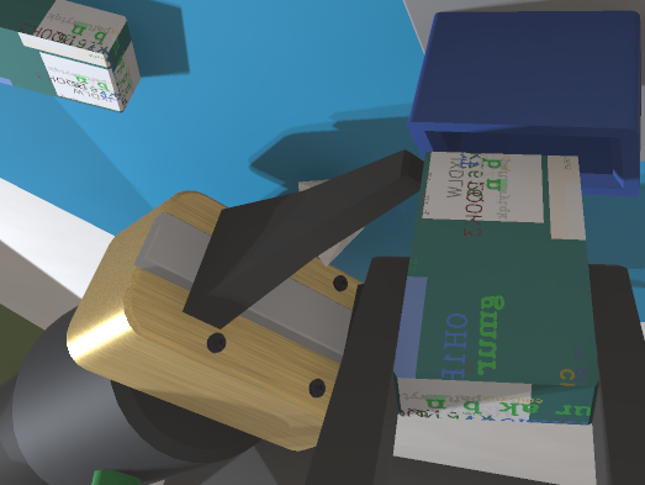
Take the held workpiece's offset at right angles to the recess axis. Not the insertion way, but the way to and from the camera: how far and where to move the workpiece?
0.8 mm closer to the camera
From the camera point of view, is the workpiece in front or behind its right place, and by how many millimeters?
Behind, 0.8 mm
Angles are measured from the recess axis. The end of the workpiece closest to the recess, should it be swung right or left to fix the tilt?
It should be swung right.
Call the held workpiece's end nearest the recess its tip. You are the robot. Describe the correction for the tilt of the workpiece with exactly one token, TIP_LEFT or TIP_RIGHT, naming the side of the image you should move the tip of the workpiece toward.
TIP_RIGHT
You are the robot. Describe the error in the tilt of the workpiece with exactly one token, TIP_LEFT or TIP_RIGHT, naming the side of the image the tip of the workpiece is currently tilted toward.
TIP_LEFT
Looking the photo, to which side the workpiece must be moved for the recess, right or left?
Right
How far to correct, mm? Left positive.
-4.4 mm
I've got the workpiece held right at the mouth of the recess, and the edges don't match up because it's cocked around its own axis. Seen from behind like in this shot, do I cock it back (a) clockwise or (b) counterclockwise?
b
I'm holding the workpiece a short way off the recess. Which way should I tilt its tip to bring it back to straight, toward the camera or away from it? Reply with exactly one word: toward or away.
toward
